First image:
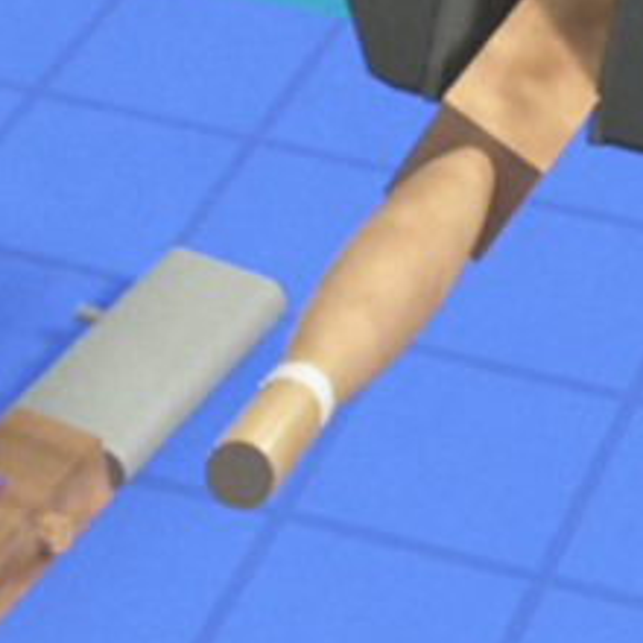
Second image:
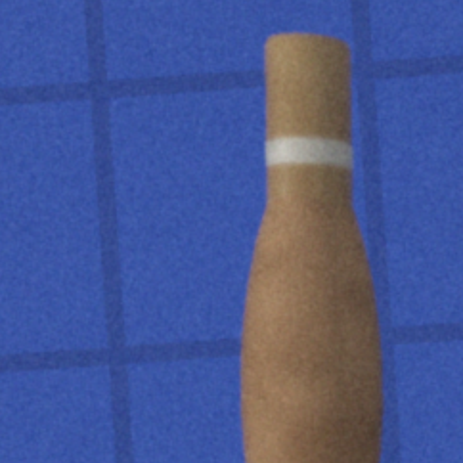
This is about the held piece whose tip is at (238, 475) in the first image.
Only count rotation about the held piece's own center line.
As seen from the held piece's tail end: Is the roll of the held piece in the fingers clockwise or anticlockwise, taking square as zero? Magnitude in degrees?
28.4° anticlockwise
